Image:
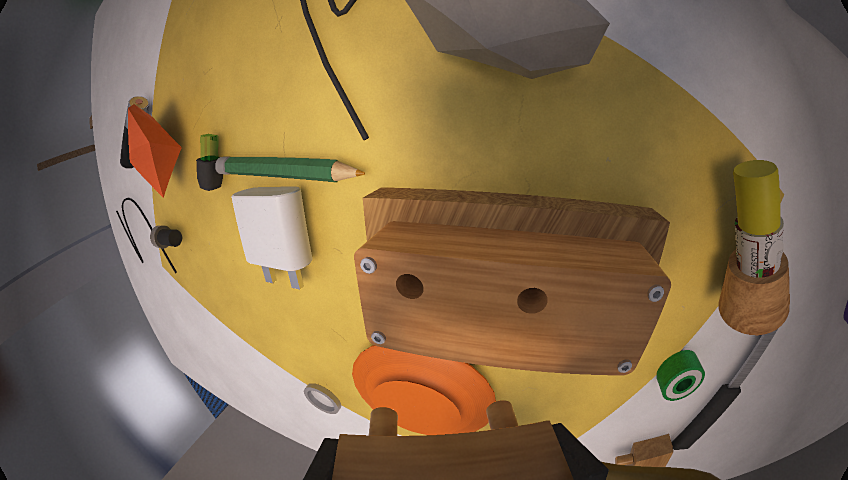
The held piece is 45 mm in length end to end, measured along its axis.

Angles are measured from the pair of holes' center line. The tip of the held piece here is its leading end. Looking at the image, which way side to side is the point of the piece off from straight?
Left
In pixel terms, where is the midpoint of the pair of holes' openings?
(469, 294)
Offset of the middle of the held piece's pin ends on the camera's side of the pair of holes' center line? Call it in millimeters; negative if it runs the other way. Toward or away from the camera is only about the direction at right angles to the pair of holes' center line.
-36.2
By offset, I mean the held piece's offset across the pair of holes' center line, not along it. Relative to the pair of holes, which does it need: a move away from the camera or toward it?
toward
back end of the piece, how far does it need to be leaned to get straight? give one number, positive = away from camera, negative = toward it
+5°
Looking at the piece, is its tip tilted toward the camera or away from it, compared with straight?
away
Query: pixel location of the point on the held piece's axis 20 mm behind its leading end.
(448, 464)
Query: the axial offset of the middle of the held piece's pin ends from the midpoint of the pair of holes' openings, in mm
18.6 mm
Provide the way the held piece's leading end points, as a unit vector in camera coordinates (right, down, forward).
[-0.05, -0.36, 0.93]
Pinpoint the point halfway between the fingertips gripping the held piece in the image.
(446, 459)
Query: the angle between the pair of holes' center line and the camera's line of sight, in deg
34°
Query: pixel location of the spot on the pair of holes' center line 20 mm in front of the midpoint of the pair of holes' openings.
(456, 337)
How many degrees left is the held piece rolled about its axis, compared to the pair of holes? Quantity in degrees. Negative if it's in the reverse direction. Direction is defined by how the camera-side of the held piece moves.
-1
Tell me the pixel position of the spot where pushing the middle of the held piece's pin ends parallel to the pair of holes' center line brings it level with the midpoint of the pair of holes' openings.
(454, 372)
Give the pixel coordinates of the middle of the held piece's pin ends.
(442, 412)
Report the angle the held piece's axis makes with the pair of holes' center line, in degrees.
19°
